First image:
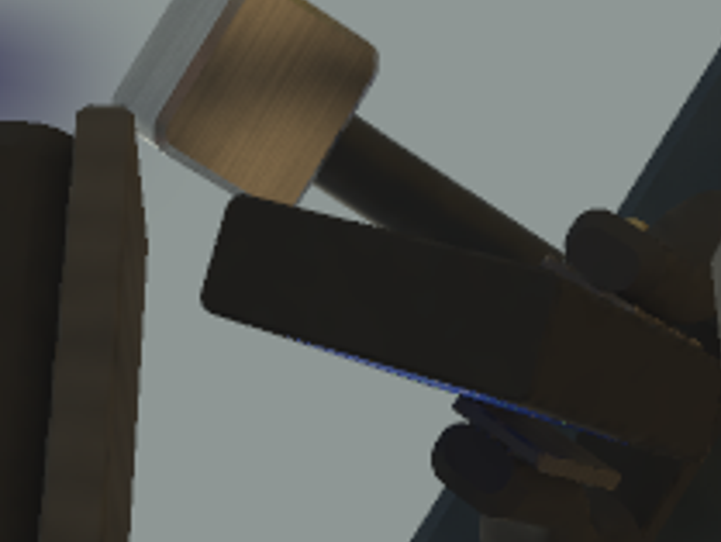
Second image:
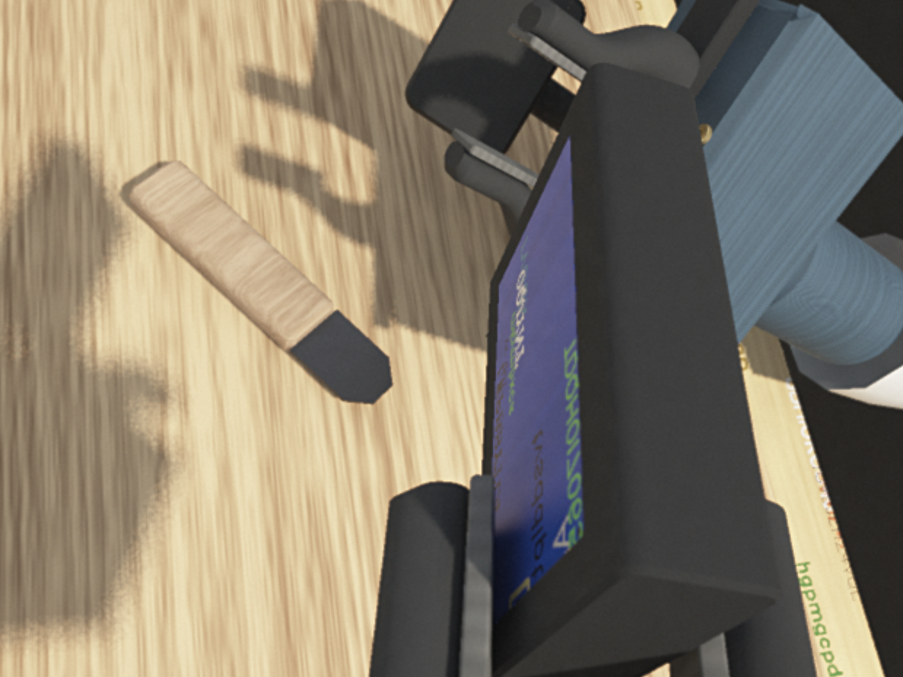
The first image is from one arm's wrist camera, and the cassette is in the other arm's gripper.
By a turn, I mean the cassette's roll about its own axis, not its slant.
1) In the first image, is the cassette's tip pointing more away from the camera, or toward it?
toward
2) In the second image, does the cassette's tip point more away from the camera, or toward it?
away
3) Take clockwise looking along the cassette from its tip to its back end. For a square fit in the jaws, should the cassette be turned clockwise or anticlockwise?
clockwise
